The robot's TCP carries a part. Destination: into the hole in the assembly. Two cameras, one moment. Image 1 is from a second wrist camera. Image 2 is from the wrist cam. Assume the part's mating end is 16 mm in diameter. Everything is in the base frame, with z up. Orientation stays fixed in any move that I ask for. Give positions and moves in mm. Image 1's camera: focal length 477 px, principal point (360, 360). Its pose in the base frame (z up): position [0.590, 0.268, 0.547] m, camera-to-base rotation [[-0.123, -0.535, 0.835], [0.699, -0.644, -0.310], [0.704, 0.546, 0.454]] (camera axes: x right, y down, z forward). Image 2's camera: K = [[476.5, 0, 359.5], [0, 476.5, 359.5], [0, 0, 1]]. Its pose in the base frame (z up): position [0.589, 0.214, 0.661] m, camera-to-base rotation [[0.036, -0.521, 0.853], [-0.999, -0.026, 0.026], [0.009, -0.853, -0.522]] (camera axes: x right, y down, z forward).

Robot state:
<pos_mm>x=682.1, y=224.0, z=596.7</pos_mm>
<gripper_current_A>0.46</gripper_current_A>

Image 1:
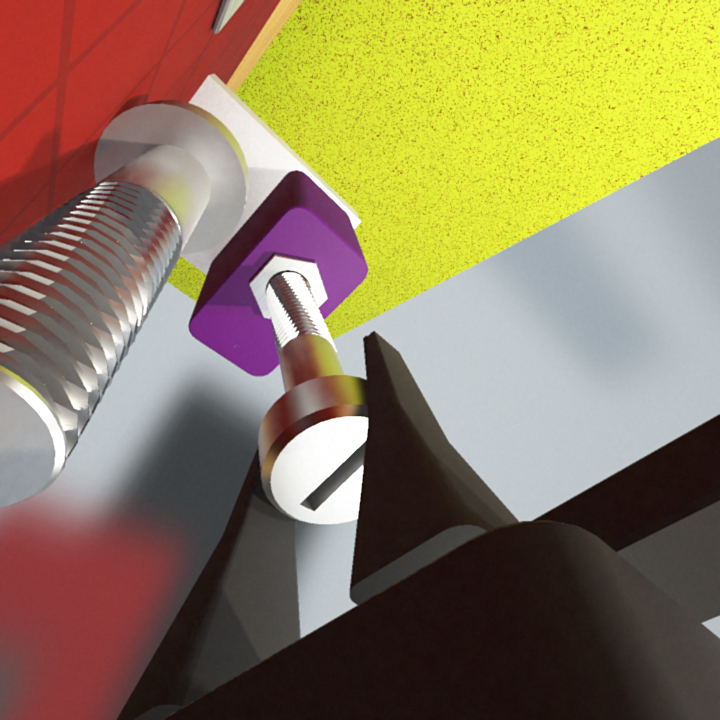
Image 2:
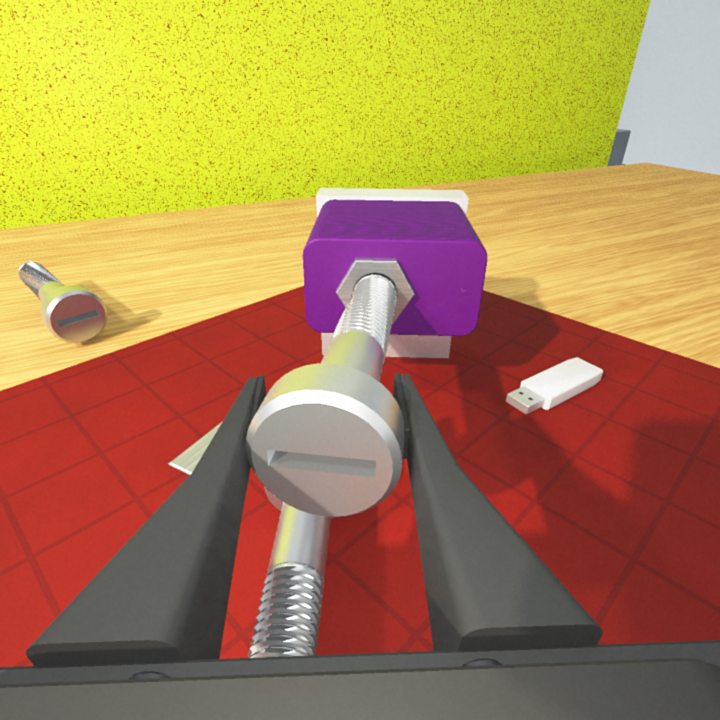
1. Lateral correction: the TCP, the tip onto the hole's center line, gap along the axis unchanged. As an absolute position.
x=682.1, y=224.0, z=596.8
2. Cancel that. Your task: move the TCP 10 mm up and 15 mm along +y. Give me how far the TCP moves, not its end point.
x=0.0, y=15.0, z=10.0
